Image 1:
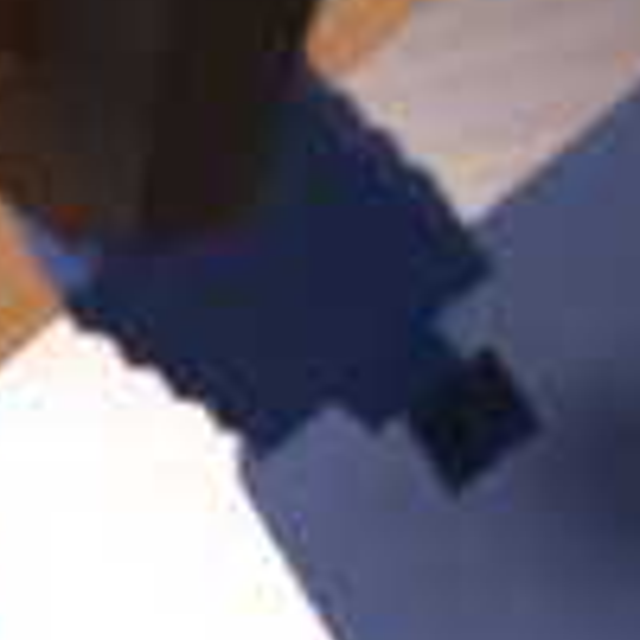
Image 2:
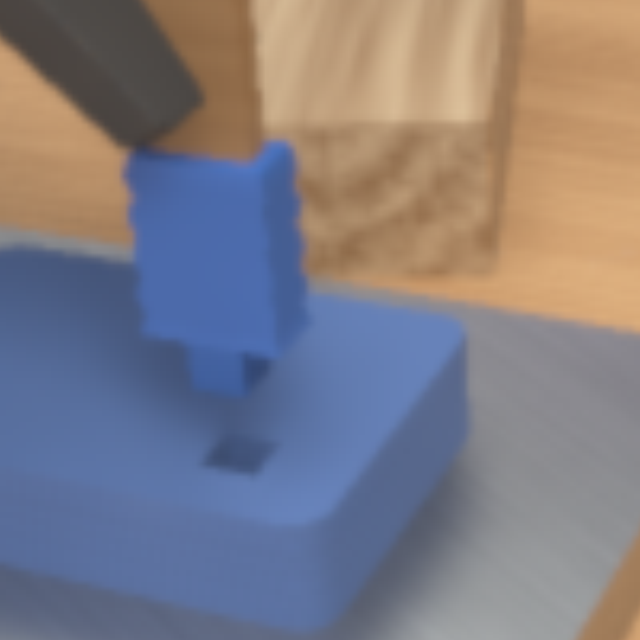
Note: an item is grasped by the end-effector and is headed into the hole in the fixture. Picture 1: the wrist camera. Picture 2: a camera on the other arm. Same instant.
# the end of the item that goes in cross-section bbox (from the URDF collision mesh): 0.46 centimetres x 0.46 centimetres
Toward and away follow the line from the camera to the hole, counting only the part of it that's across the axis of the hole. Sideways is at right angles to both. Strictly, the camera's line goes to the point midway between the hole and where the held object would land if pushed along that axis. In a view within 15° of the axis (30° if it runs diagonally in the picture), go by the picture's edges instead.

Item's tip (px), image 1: (396,359)
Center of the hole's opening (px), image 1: (470,420)
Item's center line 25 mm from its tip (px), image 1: (65,88)
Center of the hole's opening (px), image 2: (240,453)
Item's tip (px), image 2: (232,379)
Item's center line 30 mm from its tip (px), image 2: (194,22)
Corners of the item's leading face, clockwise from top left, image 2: (219,359), (272,368), (246,399), (192,389)
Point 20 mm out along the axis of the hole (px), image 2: (216,230)
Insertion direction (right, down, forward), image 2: [0.07, 0.81, 0.58]
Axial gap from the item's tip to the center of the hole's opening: 7 mm
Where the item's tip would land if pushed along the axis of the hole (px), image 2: (240,453)
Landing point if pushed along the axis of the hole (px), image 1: (470,420)
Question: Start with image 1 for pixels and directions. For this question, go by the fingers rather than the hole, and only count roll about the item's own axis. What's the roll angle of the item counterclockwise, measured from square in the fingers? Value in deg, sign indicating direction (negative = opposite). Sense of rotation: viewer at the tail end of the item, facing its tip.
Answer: 0.0
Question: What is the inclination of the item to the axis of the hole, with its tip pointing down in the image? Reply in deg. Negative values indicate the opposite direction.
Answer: 0.0
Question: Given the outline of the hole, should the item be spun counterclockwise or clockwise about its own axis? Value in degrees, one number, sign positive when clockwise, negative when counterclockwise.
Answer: 0.0
